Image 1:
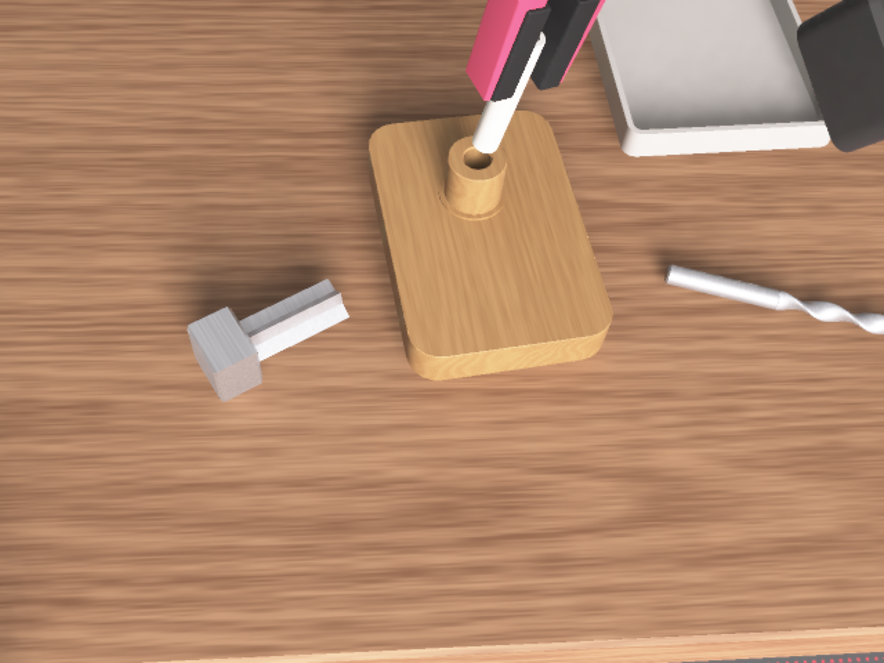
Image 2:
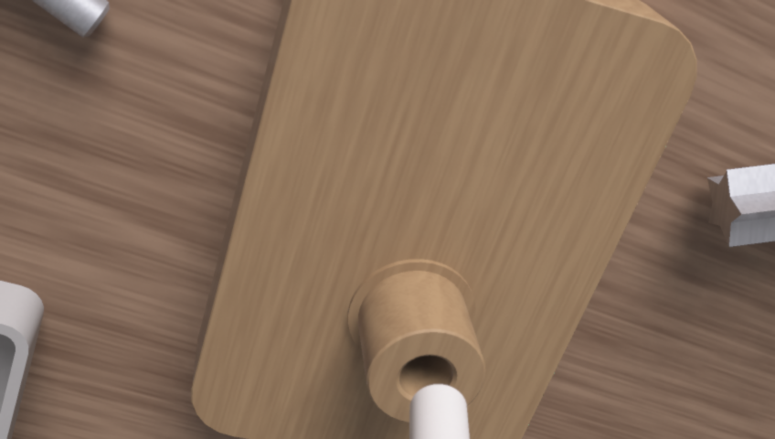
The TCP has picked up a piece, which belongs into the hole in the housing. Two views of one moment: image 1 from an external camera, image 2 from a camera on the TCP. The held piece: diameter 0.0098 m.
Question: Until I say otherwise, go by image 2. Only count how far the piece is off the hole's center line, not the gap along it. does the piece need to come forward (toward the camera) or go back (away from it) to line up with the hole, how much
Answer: back, 3.4 mm
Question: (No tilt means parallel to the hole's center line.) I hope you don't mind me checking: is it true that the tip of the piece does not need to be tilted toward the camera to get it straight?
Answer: No
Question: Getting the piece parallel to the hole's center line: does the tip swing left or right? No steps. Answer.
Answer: Left
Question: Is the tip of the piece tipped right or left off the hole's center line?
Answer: Right
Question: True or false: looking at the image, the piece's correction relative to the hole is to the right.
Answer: False
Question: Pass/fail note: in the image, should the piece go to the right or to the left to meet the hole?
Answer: To the left
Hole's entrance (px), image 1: [477, 157]
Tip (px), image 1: [485, 142]
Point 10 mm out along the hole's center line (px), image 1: [480, 139]
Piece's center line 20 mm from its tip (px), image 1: [501, 105]
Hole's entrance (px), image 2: [426, 378]
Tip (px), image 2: [438, 408]
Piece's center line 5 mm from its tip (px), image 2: [438, 426]
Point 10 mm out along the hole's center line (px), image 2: [435, 415]
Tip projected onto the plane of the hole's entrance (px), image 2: [427, 364]
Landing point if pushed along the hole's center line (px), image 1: [481, 164]
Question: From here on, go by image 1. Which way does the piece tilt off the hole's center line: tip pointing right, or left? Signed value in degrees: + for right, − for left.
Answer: -10
